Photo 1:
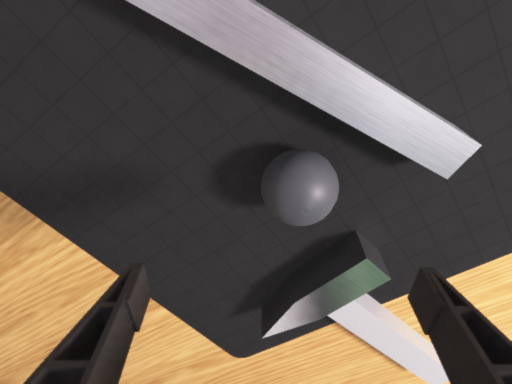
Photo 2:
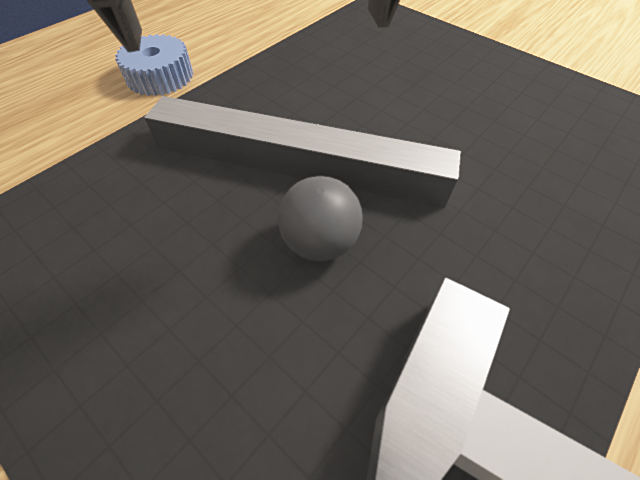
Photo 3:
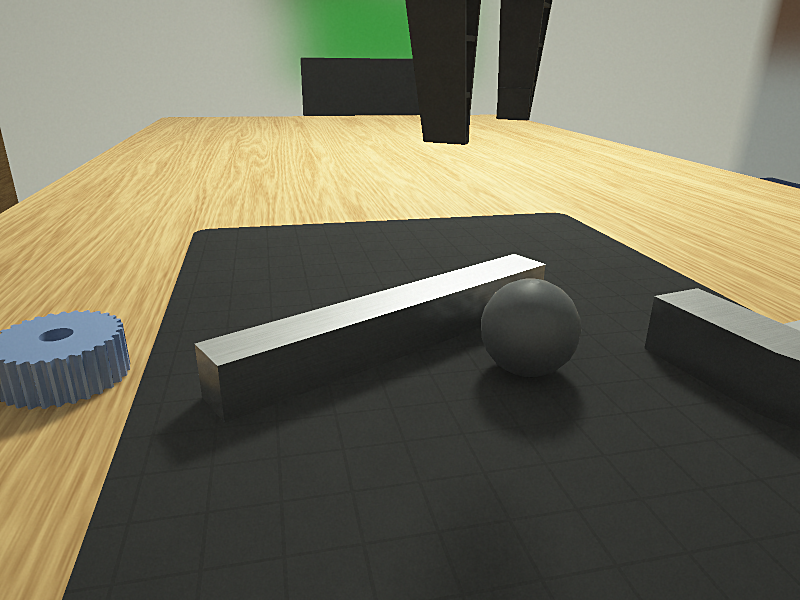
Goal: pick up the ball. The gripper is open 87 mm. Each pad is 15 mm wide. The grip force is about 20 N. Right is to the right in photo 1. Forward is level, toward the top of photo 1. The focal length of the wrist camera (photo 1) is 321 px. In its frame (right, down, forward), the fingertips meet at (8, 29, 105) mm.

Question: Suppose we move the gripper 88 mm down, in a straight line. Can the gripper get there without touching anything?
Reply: Yes

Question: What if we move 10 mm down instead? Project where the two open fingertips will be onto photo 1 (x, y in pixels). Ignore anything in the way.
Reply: (156, 257) and (401, 260)

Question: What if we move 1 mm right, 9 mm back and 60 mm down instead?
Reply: (186, 196) and (360, 199)

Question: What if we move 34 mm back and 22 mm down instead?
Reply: (176, 291) and (371, 294)
